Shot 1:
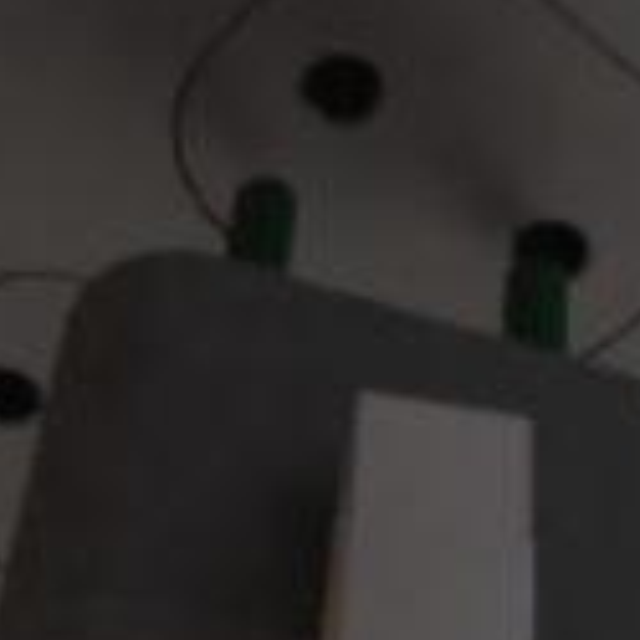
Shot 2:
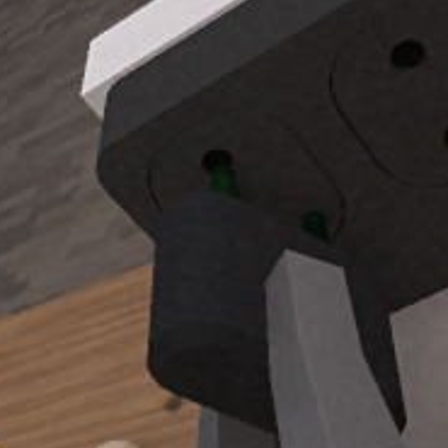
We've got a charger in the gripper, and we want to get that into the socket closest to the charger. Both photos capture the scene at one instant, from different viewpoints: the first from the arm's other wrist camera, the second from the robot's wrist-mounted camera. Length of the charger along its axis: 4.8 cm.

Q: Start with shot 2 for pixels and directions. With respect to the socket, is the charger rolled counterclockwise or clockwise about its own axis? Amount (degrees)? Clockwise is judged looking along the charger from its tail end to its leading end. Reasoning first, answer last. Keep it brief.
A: Across its leading end, its midline runs from [212, 168] to [323, 223]
Matched to the socket, that would run from [232, 151] to [303, 238]
So it's rolled about 24° counterclockwise
Final answer: Counterclockwise, 24°
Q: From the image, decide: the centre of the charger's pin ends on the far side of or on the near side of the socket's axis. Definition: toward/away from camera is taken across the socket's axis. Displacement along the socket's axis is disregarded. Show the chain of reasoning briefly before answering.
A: Shot 2: leading end at [268, 196], socket at [247, 198]
Shot 1: leading end at [402, 238], socket at [448, 174]
Let g be the gap along the axis, d the offset away from shot 2's camera, and s the offset to the right in shot 2
s ≈ 3.7 mm
In shot 2 it looks -0.2 mm out along the axis: 0.61 g + 0.79 d - 0.01 s = -0.2
In shot 1 it looks 4.5 mm out along the axis: 0.58 g - 0.77 d + 0.27 s = 4.5
Solving: g = 2.8 mm, d = -2.4 mm
Final answer: Near side
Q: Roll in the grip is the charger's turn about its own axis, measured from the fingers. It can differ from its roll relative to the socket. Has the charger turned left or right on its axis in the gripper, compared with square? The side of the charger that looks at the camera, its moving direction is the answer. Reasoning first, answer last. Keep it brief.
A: Across its leading end, its midline runs from [212, 168] to [323, 223]
Square in the fingers, that would run from [208, 175] to [327, 216]
So it's rolled about 8° right
Final answer: Right
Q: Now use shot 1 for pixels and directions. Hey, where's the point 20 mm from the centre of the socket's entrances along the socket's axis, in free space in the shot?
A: [435, 366]
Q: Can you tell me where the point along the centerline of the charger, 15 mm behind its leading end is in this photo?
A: [389, 383]
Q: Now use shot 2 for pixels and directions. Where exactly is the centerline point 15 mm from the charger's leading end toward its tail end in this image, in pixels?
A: [272, 252]
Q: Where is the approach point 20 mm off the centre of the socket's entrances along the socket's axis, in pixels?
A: [250, 272]
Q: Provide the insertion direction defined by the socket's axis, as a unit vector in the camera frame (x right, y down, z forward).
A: [0.00, -0.66, 0.75]
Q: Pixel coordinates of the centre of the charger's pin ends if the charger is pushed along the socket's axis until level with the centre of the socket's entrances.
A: [268, 186]
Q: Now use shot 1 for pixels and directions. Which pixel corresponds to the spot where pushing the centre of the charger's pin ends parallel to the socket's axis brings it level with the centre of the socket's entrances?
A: [404, 213]
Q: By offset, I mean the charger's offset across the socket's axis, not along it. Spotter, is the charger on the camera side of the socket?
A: No
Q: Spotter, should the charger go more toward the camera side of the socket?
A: Yes
